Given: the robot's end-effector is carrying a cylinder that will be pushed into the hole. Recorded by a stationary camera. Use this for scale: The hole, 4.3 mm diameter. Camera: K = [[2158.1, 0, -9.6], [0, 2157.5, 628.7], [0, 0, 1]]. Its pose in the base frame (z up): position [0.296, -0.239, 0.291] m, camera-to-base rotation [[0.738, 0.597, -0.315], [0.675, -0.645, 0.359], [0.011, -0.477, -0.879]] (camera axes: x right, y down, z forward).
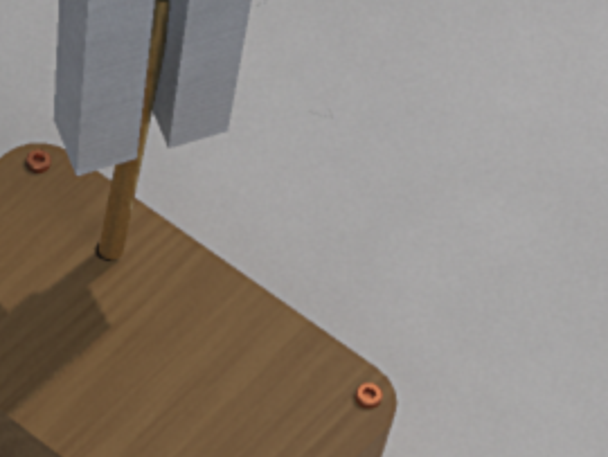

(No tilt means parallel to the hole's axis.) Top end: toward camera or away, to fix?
away
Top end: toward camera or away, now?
toward
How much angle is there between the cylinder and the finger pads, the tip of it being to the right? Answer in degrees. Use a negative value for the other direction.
-6
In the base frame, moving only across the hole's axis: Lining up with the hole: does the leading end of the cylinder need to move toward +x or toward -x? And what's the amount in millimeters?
-x, 1 mm
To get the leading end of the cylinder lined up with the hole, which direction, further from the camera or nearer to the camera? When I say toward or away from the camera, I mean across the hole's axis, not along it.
further
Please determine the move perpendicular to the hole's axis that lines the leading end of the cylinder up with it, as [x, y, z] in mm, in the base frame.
[-0.9, 0.4, 0.0]
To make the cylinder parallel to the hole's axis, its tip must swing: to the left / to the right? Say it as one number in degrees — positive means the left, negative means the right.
-4
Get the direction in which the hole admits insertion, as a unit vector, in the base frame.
[0.00, 0.00, -1.00]
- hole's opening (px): (108, 249)
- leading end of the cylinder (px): (111, 249)
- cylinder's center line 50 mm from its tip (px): (154, 32)
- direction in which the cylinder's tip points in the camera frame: [-0.07, 0.45, 0.89]
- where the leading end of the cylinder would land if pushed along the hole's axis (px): (110, 253)
